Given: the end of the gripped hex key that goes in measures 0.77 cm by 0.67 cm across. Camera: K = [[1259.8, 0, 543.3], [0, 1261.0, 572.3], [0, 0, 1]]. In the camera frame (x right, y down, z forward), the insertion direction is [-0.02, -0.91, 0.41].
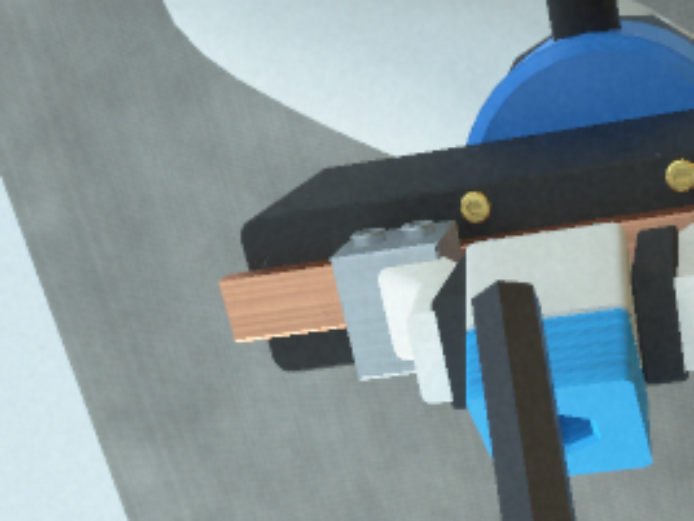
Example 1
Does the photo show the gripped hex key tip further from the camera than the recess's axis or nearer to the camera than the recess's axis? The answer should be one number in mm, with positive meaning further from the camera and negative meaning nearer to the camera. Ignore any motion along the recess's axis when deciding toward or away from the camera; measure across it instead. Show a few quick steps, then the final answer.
Leading end at (505, 298), recess at (563, 434)
Gap along the axis ≈ 0.7 mm
Pushed straight in, it lands at (505, 293)
Its miss has a component of 141.5 px nearer to the camera
Scale that way ≈ 4.74 px/mm
Offset = 141.5 / 4.74 = 29.9 mm
Final answer: -29.9
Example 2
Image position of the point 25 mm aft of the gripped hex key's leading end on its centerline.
(536, 504)
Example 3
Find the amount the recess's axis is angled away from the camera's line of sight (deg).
60°
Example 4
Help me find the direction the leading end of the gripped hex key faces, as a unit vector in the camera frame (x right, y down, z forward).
[-0.14, -0.89, 0.43]
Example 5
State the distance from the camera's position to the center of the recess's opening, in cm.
16.2 cm
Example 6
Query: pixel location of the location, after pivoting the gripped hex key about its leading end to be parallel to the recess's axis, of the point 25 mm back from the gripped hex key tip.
(508, 510)
